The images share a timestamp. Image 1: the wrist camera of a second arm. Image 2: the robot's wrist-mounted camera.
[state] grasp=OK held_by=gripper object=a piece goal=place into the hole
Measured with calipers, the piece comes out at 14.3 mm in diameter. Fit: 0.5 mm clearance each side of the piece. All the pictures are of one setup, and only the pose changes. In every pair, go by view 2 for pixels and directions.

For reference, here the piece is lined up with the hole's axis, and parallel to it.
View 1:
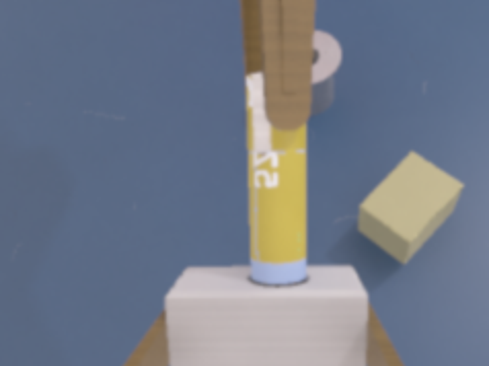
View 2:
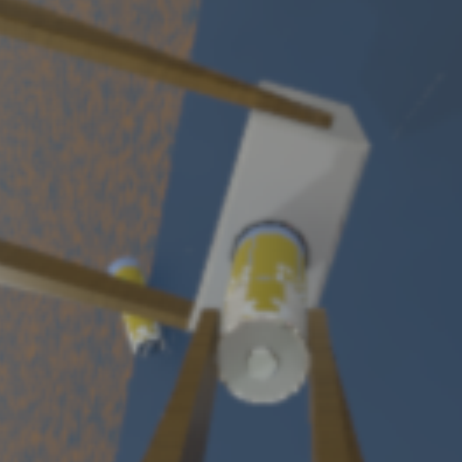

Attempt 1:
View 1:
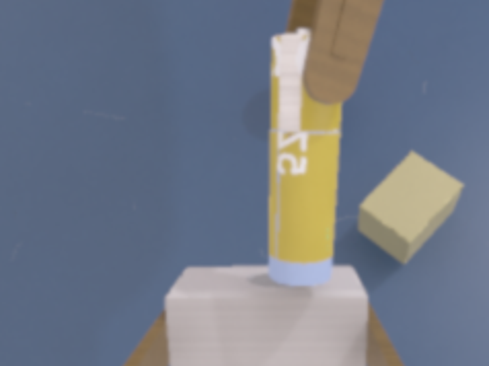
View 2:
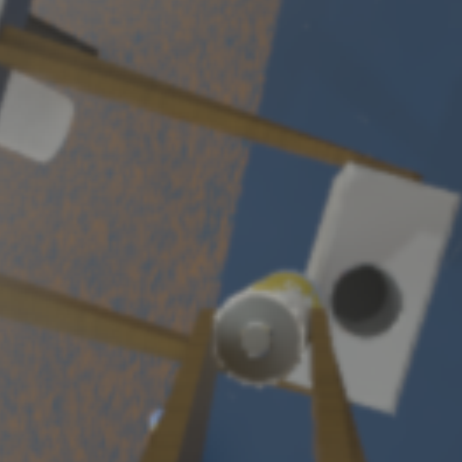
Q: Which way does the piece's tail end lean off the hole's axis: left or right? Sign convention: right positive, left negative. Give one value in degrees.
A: -5

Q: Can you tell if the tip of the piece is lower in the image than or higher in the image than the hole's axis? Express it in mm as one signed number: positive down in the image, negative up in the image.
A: +0.2
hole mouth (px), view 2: [366, 302]

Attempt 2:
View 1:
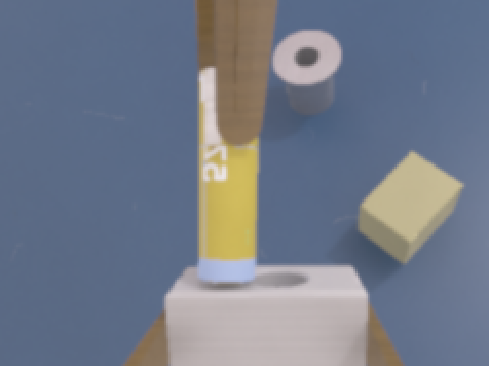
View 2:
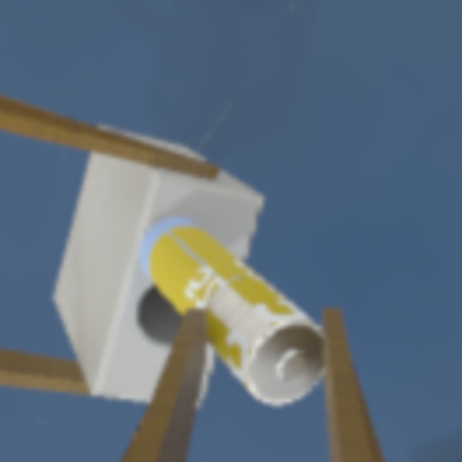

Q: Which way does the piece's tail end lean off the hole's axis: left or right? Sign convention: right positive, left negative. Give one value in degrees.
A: +6

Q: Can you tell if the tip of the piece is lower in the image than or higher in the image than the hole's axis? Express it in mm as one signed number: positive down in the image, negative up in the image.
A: -13.9
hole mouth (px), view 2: [174, 311]

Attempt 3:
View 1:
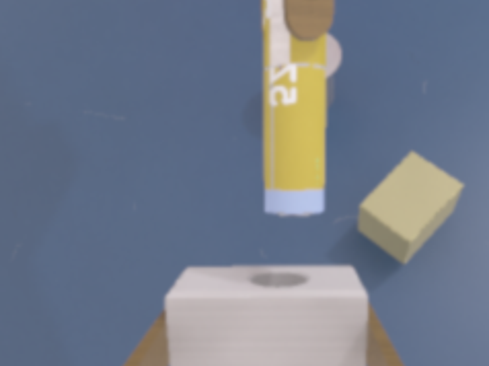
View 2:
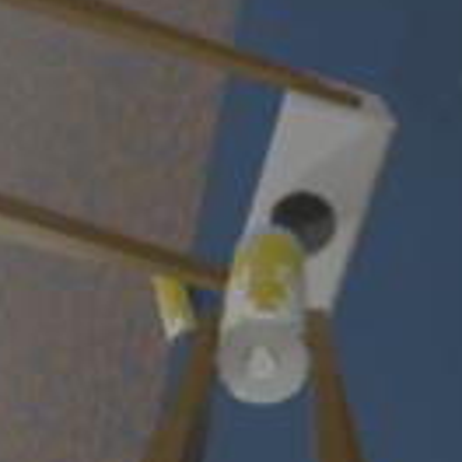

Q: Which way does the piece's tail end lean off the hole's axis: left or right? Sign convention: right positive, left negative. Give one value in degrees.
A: +2

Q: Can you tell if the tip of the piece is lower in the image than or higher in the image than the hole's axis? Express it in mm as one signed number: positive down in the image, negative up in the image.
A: +2.4
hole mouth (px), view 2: [302, 225]

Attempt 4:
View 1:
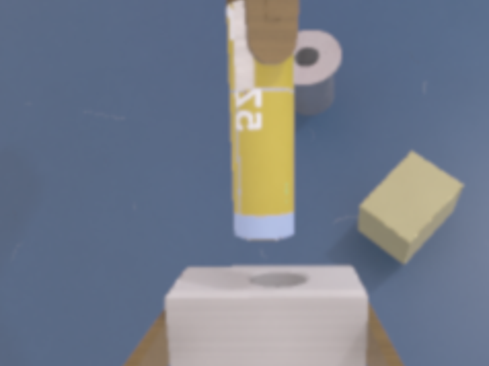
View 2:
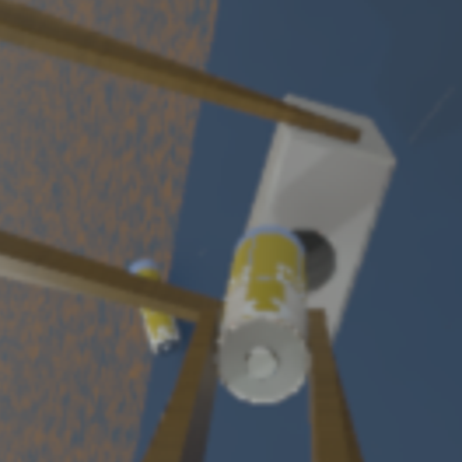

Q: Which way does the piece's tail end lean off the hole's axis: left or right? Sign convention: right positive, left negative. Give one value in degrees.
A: 0

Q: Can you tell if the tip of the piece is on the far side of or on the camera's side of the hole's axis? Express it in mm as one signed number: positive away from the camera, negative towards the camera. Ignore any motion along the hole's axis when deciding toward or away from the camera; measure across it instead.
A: -5.3
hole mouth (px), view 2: [302, 262]
